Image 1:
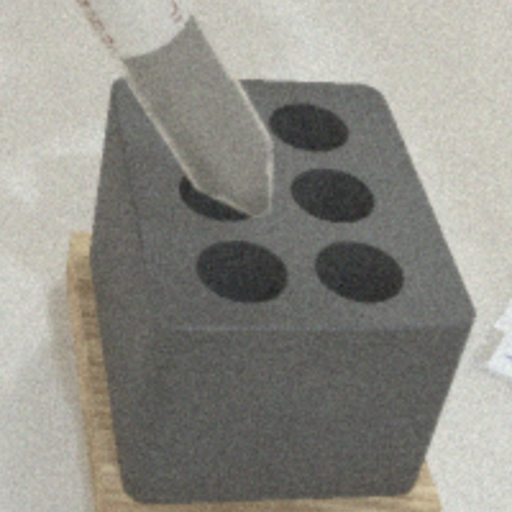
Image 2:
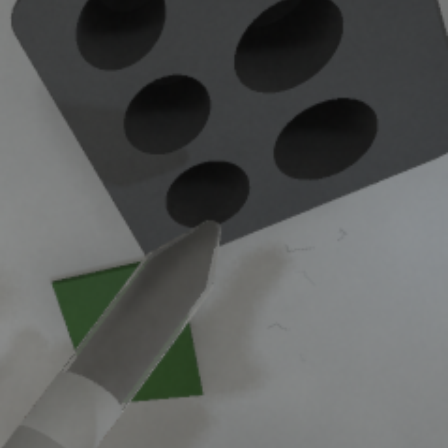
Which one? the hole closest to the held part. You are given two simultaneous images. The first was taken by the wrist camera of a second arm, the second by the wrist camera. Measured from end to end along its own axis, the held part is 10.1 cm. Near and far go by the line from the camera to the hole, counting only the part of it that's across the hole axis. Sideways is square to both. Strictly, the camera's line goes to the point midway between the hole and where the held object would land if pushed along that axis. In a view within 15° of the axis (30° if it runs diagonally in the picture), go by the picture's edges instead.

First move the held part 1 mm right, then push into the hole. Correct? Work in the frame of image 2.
Not yet. That move goes the wrong way. Tilt the held part's rear end 30 deg right and 16 deg toward the camera, pivoting on its leading end. Move the held part 1 mm left. Then slide it straight in.
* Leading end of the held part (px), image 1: (261, 209)
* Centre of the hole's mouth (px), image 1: (242, 271)
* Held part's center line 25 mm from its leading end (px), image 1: (207, 121)
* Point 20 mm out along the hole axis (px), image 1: (260, 189)
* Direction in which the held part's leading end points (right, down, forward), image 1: [0.37, 0.61, 0.70]
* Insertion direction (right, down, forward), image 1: [-0.17, 0.77, 0.61]
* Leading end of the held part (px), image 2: (212, 226)
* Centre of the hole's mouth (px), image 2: (206, 195)
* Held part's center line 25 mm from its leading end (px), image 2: (151, 309)
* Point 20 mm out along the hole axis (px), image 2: (207, 239)
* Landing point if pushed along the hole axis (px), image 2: (210, 194)
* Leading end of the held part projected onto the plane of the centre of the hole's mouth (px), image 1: (247, 271)
